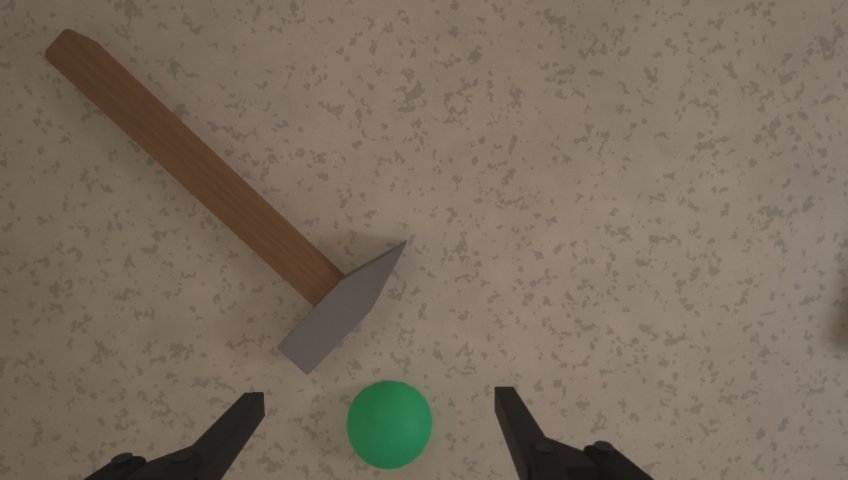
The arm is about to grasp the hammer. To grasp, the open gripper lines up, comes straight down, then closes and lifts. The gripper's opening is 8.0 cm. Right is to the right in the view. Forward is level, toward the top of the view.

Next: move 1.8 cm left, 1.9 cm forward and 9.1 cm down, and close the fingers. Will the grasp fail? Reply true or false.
false

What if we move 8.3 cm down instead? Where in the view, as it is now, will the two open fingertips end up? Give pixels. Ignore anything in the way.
[317, 331] and [467, 328]

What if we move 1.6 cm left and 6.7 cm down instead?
[277, 341] and [438, 338]
